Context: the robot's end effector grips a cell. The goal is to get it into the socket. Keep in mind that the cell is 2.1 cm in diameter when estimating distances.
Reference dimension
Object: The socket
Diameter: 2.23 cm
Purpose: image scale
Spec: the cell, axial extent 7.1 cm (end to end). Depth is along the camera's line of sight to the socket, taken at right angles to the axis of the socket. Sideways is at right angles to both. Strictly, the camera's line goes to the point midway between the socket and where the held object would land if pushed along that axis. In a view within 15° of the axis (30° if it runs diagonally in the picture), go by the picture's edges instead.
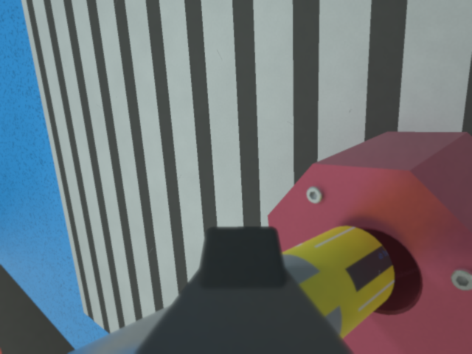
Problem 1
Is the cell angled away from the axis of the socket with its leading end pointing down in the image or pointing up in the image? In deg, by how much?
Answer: Down, 5°
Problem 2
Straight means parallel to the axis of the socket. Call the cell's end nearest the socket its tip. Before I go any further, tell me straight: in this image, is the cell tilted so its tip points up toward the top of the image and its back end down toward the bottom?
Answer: No
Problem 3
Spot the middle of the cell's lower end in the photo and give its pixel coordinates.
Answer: (352, 266)
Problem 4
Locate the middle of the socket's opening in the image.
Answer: (373, 271)
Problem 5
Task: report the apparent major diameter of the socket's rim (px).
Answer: 95 px
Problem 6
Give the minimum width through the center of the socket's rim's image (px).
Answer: 70 px
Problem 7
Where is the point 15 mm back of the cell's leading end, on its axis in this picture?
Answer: (320, 288)
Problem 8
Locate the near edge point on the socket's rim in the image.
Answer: (401, 246)
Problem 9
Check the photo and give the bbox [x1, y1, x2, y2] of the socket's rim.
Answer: [334, 230, 419, 312]
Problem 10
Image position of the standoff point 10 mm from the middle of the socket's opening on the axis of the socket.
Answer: (355, 289)
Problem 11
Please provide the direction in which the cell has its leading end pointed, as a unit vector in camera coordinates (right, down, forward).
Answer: [0.70, -0.15, 0.70]
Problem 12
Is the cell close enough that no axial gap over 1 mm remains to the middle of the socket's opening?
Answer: No
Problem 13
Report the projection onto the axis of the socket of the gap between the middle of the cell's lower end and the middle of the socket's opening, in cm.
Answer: 0.48 cm
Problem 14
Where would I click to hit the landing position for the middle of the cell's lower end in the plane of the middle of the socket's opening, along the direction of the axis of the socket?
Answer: (361, 259)
